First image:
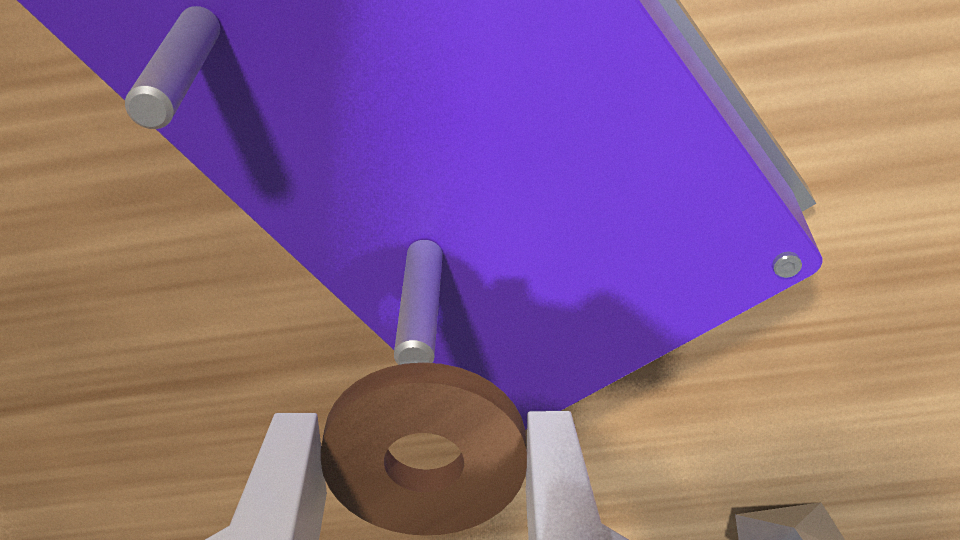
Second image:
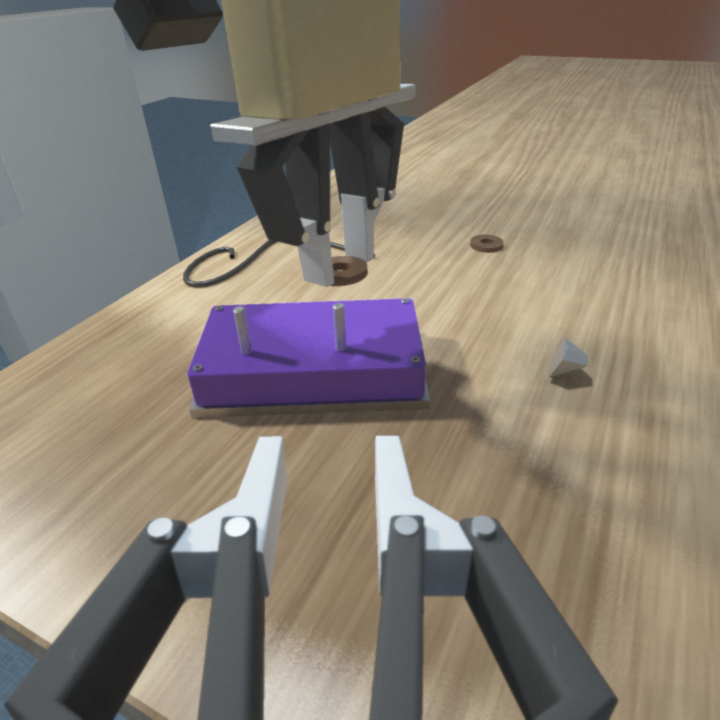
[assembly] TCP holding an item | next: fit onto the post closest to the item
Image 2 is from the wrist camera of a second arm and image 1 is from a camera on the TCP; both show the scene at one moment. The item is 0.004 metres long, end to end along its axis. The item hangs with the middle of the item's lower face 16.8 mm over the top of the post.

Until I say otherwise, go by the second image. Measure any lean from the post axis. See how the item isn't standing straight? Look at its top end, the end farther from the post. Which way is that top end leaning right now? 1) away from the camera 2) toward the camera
1

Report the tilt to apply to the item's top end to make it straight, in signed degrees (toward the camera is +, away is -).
+3°

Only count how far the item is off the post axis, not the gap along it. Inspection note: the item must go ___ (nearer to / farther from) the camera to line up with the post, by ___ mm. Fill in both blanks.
Nearer to, 1.9 mm

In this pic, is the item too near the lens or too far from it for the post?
Too far
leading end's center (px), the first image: (425, 440)
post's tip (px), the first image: (413, 359)
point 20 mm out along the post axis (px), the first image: (403, 456)
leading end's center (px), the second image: (340, 274)
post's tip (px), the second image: (338, 305)
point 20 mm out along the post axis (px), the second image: (336, 270)
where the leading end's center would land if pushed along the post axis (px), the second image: (342, 303)
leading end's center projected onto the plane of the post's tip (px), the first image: (432, 360)

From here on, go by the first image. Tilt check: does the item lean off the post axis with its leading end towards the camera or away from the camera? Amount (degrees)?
away, 3 deg
